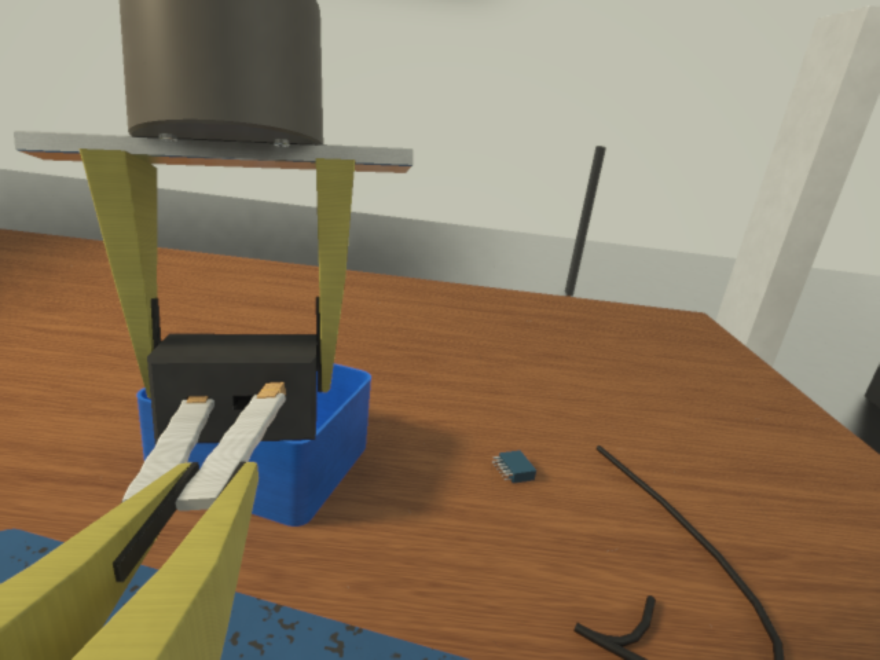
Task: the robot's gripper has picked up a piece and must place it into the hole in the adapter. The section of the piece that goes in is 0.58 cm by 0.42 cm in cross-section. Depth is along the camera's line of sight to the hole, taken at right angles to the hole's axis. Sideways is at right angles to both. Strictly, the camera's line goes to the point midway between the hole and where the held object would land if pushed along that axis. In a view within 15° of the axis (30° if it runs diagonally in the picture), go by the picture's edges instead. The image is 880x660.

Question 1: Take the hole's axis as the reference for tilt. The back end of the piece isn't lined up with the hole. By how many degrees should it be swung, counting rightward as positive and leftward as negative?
+9°

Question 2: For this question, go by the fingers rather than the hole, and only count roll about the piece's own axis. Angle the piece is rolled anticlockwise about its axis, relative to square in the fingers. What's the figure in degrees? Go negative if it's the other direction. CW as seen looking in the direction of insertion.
4

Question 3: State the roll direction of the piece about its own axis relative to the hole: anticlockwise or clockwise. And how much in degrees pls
Anticlockwise, 7°

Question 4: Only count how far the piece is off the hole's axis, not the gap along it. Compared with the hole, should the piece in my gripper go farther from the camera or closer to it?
It should go farther from the camera.

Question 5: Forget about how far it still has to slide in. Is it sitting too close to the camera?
Yes

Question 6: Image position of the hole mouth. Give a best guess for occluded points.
[243, 403]

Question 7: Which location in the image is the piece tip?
[276, 388]

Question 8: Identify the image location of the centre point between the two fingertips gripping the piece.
[220, 468]

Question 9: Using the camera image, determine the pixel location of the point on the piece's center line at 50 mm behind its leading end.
[220, 470]

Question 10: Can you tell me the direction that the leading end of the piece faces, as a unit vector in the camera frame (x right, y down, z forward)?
[-0.02, -0.29, 0.96]

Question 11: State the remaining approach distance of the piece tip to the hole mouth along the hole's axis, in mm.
2.6 mm

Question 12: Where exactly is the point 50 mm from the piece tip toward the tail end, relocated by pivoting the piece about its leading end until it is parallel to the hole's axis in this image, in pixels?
[257, 468]

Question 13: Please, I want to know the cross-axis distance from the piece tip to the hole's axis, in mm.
12.3 mm
